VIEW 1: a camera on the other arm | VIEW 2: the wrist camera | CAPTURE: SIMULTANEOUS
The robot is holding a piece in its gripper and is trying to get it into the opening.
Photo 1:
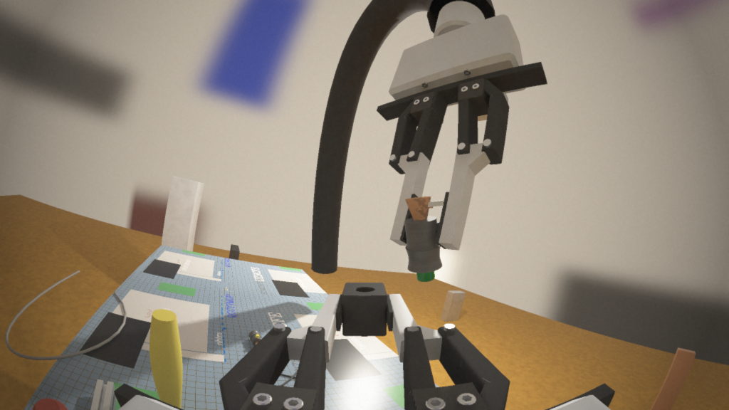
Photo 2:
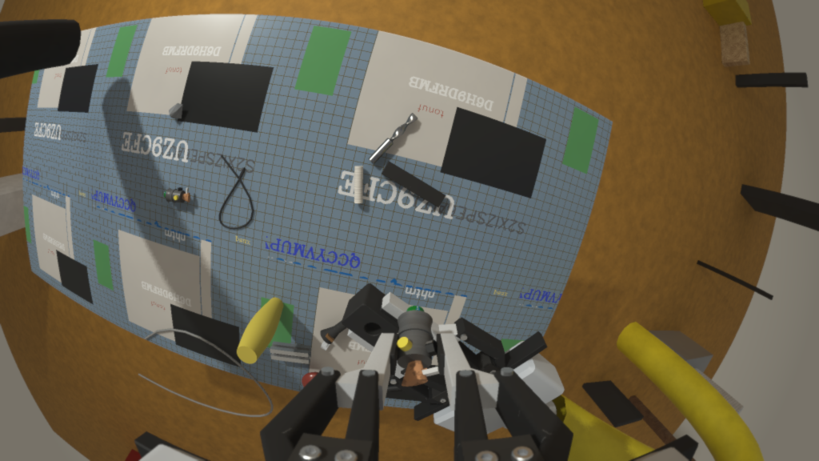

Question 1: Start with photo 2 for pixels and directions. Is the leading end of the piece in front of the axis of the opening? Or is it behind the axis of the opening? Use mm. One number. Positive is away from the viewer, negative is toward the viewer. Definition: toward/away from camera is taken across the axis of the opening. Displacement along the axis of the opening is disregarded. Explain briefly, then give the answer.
Photo 2: tip at (415, 311), opening at (372, 329)
Photo 1: tip at (425, 278), opening at (364, 289)
Let g be the gap along the axis, d the offset away from photo 2's camera, and s the offset to the right in photo 2
s ≈ 23.5 mm
In photo 2 it looks -14.8 mm out along the axis: 0.68 g + 0.73 d - 0.07 s = -14.8
In photo 1 it looks 5.3 mm out along the axis: 0.97 g - 0.16 d - 0.21 s = 5.3
Solving: g = 6.6 mm, d = -24.1 mm
So: -24.1
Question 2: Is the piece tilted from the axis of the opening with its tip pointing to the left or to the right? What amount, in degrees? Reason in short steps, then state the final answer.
Tip at (415, 311)
30 mm back along its center line: (414, 356)
If it were straight, that would be at (413, 349)
The difference has a component of 2.7 px to the right
At about 2.04 px/mm, that's 2.7 / 2.04 = 1.3 mm
Its rear end leans asin(1.3 / 30) = 2° that way, so its tip points to the left
So: Left, 2 degrees
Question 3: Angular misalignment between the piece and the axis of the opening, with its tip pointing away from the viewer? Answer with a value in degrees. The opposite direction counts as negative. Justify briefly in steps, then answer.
If it were straight, the piece would be seen about 38° from end-on
It's seen about 51° from end-on
Its rear end leans 51 - 38 = 13° away from the viewer, so its tip points toward the viewer
So: -13
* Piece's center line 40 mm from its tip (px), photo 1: (419, 206)
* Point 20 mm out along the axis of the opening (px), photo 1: (364, 254)
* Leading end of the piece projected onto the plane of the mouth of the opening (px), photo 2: (415, 304)
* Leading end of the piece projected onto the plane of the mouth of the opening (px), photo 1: (425, 289)
